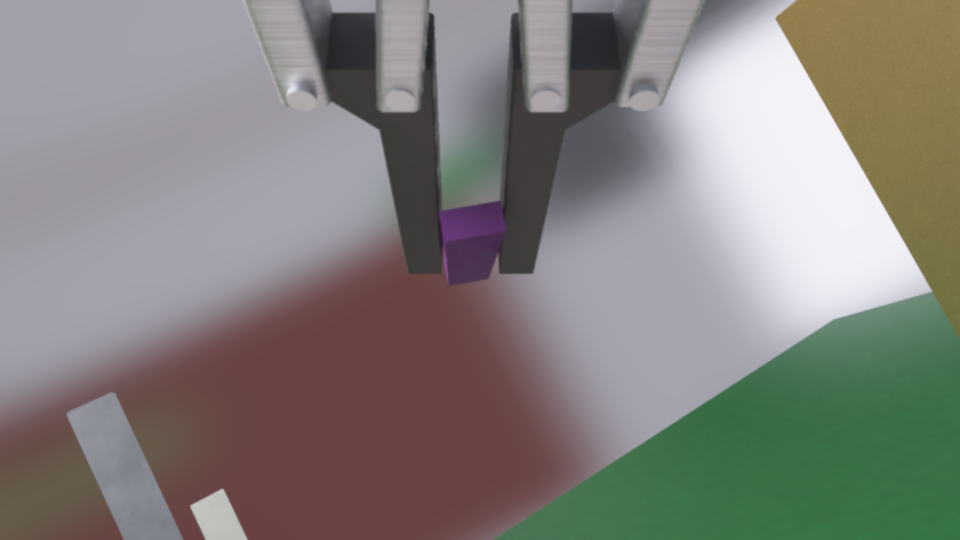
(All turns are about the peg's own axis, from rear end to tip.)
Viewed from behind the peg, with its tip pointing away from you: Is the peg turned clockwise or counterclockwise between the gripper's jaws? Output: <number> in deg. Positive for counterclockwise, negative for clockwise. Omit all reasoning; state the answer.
10

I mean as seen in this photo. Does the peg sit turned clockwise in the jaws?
no

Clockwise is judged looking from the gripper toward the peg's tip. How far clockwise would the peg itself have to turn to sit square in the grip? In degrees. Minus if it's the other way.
10
